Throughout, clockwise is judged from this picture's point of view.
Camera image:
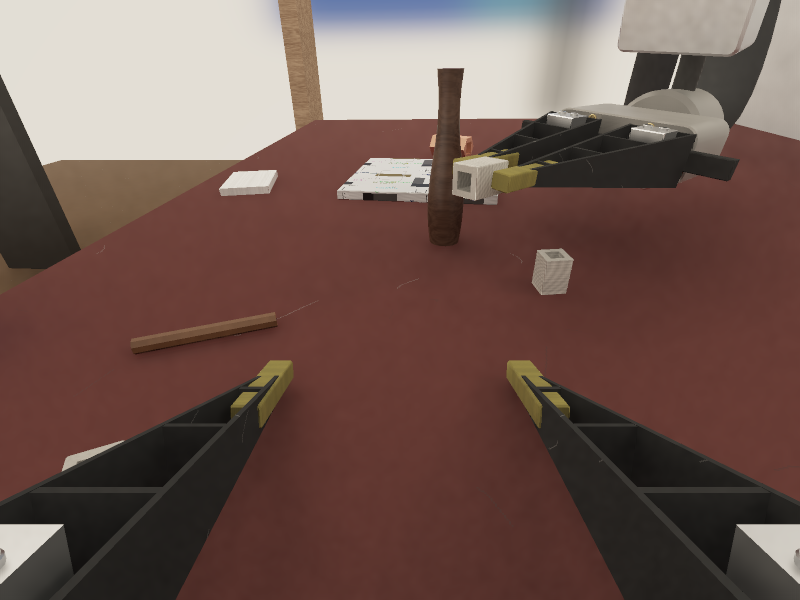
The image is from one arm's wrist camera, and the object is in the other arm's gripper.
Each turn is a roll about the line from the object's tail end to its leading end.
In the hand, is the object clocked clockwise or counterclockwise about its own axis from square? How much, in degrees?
counterclockwise, 4°
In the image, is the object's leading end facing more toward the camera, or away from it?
toward
